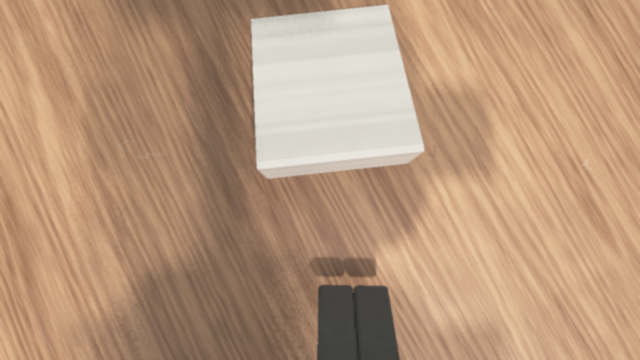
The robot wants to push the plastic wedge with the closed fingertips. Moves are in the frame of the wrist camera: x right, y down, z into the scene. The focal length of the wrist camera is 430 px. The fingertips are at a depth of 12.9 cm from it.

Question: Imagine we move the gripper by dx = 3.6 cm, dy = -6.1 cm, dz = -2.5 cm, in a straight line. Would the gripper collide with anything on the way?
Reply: No

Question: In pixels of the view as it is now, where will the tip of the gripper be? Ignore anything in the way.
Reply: [508, 70]

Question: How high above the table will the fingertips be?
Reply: 4.1 cm
